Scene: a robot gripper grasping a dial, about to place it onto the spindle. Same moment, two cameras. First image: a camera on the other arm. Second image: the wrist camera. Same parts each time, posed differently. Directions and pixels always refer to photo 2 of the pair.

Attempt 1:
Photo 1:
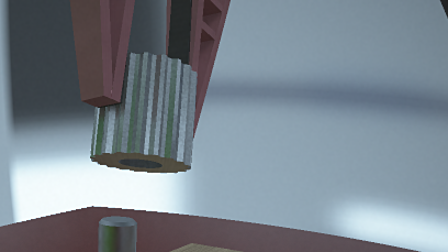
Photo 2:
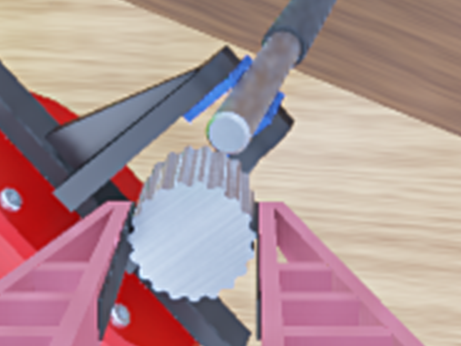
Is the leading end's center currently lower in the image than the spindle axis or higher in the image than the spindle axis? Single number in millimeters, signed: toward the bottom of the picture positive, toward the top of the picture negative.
+7.4
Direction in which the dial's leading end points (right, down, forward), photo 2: [0.00, -0.22, 0.98]
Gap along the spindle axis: 12.6 mm

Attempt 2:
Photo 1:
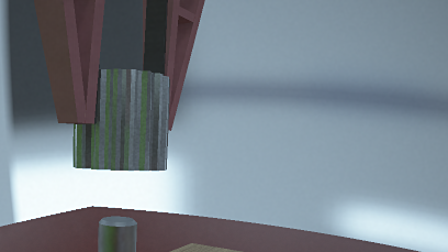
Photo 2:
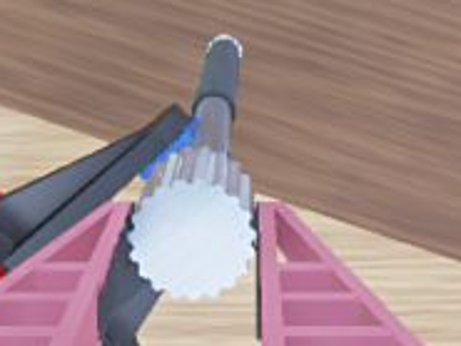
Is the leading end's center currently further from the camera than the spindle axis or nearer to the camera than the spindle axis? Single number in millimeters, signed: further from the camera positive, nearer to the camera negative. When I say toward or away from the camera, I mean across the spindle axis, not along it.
+0.1
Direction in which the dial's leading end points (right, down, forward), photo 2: [0.00, -0.19, 0.98]
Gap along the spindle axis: 11.3 mm

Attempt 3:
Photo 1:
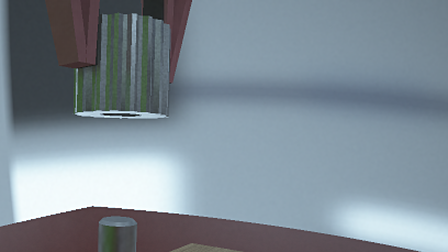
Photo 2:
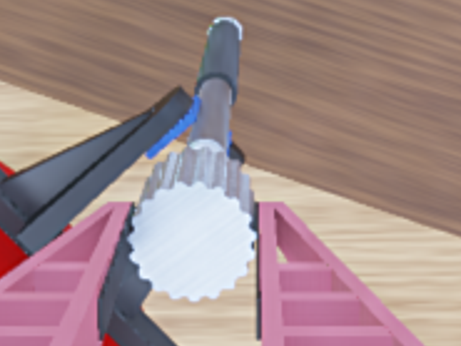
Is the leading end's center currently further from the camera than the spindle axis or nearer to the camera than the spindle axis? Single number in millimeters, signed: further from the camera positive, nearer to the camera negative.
0.0
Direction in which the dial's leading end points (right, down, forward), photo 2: [0.00, -0.22, 0.98]
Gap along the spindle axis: 22.7 mm

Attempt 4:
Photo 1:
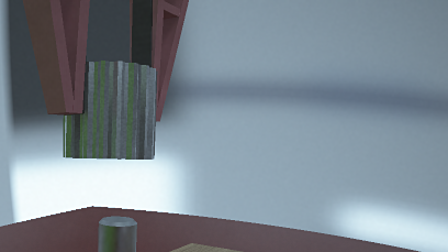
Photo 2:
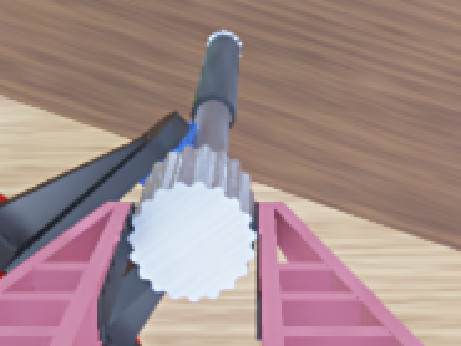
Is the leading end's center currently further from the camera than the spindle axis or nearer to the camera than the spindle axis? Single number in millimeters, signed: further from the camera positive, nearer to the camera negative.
-3.5
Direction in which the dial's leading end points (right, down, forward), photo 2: [0.00, -0.22, 0.98]
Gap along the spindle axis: 13.4 mm

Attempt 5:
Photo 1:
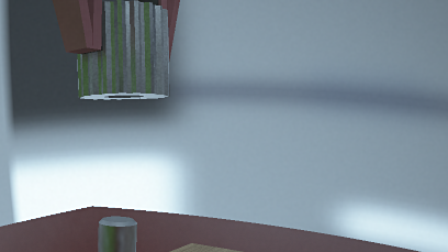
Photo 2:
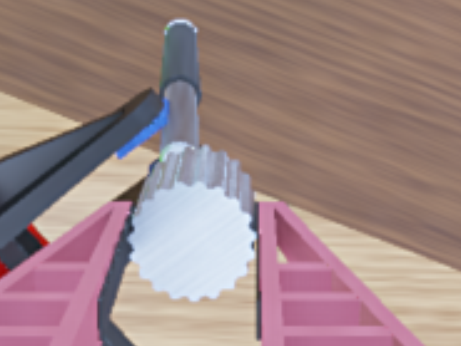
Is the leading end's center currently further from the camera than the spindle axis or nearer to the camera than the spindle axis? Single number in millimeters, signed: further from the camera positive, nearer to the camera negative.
-2.0
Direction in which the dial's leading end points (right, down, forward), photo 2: [0.00, -0.22, 0.98]
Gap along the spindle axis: 27.2 mm
